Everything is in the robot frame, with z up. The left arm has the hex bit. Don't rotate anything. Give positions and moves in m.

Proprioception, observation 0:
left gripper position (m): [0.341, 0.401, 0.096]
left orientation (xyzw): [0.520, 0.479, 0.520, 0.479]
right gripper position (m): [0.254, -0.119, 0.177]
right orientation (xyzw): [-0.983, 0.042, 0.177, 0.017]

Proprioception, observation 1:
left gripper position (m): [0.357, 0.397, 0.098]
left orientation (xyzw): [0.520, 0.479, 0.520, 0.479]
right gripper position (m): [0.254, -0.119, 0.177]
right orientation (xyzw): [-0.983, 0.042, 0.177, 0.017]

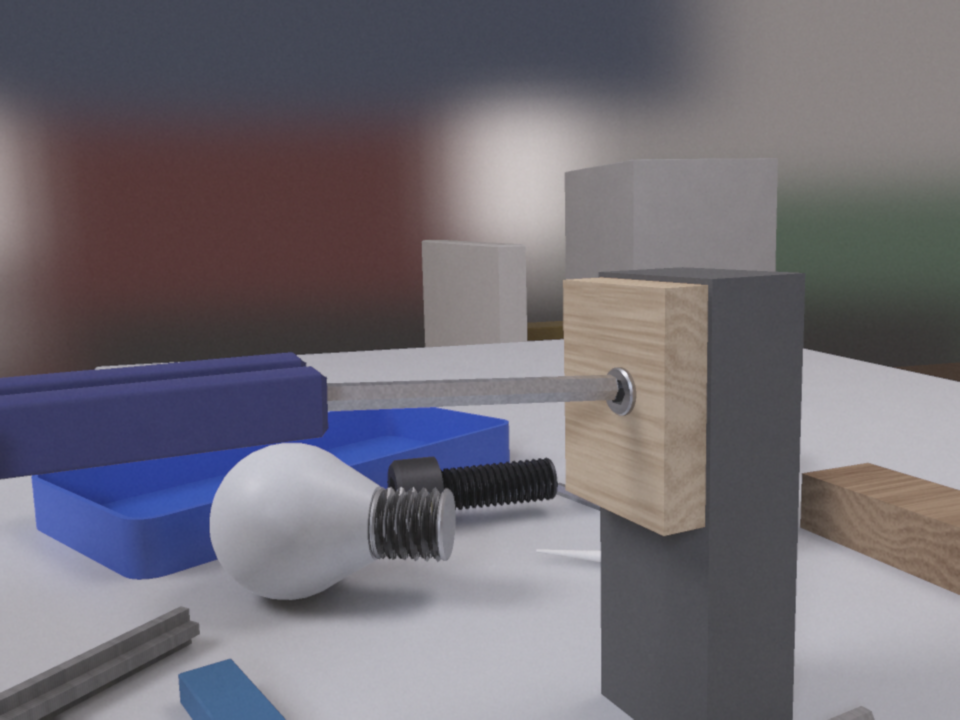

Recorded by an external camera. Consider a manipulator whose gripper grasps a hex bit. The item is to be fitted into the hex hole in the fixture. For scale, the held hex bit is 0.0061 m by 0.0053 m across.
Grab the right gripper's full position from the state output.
[0.254, -0.119, 0.177]
